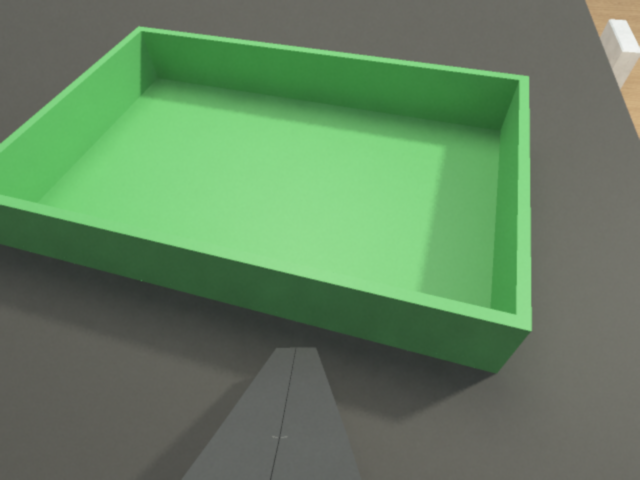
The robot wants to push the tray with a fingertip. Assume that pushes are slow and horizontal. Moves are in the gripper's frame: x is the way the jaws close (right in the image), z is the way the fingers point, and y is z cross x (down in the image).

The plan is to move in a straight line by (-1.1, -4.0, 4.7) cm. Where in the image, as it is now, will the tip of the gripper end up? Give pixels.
(273, 217)

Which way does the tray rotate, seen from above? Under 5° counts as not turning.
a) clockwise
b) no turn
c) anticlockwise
b

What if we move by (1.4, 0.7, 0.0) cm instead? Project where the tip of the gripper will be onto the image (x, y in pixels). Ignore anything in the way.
(339, 380)
